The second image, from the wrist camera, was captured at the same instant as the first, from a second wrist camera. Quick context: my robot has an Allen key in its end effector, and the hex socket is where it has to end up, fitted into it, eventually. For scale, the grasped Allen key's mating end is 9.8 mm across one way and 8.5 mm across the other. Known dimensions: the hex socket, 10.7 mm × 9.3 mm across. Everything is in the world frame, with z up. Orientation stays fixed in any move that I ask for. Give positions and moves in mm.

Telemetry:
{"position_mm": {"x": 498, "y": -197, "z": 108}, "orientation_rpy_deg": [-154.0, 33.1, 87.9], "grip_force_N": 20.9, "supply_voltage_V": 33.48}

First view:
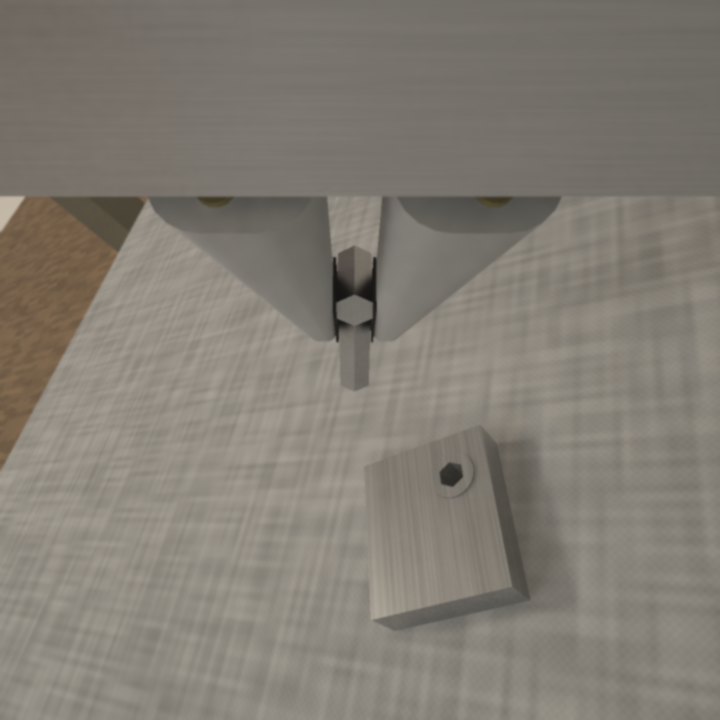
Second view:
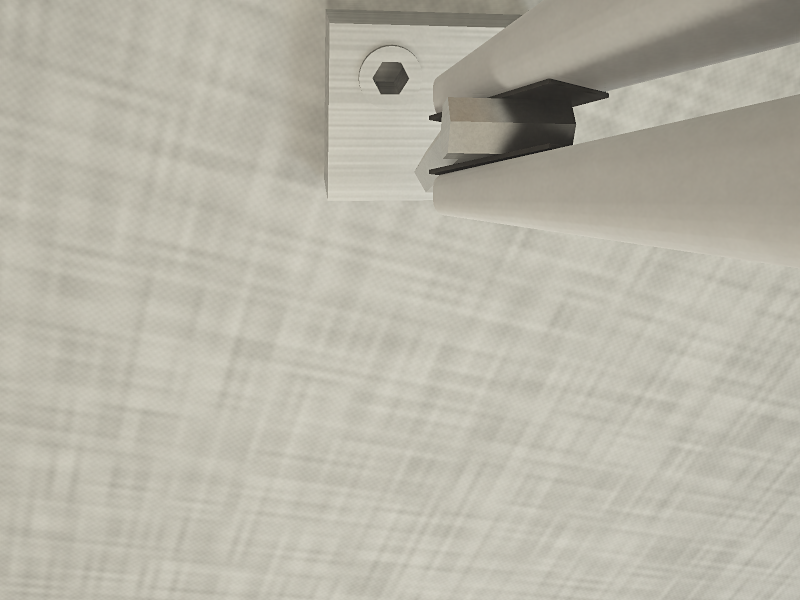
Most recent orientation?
[-154.0, 33.1, 87.9]
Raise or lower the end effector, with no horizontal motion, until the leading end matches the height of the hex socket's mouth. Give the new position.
{"x": 498, "y": -197, "z": 39}
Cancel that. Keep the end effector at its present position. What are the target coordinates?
{"x": 498, "y": -197, "z": 108}
